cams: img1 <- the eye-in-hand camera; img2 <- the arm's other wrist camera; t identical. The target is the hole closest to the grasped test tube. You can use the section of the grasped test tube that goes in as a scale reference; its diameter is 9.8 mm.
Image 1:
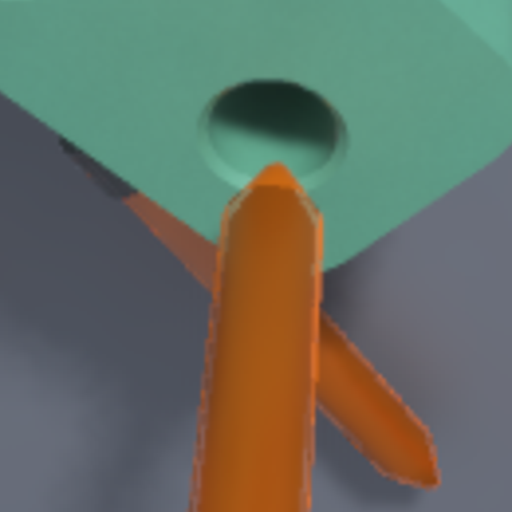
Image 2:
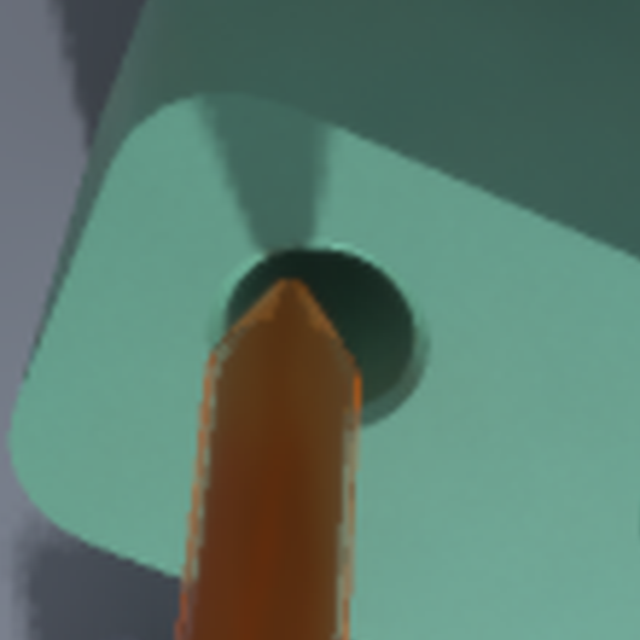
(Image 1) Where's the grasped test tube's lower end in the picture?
[276, 172]
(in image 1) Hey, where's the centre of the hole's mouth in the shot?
[272, 139]
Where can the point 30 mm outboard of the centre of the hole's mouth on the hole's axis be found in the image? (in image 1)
[254, 369]
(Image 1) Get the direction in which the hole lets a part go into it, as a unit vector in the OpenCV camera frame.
[0.01, -0.80, 0.60]
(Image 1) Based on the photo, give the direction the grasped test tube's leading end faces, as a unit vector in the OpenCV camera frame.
[0.00, -0.73, 0.68]
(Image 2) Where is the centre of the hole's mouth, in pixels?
[318, 340]
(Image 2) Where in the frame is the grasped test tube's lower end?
[289, 293]
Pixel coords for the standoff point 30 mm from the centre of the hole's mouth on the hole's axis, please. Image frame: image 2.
[276, 623]
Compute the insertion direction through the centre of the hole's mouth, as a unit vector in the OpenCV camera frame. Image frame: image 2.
[0.04, -0.70, 0.71]
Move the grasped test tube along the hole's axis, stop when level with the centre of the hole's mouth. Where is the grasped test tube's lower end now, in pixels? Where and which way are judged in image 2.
[289, 291]
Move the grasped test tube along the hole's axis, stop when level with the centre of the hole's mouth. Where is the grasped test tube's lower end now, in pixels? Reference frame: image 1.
[276, 170]
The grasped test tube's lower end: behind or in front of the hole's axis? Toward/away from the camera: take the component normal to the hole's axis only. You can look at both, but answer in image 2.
in front
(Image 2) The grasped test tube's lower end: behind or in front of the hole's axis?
in front
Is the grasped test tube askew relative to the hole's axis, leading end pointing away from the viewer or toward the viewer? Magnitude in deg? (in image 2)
toward, 6 deg
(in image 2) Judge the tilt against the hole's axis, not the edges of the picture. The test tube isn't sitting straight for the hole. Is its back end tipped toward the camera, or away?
Away
